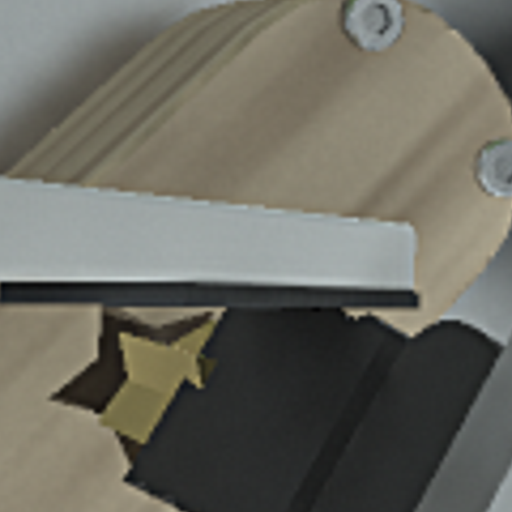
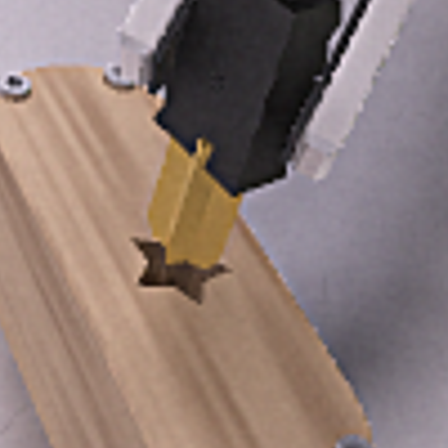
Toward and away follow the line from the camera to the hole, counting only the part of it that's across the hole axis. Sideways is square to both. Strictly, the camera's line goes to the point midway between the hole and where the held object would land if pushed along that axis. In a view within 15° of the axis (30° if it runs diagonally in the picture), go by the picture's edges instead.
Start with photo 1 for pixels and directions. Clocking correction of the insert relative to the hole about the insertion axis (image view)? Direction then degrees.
CW 13.9 deg
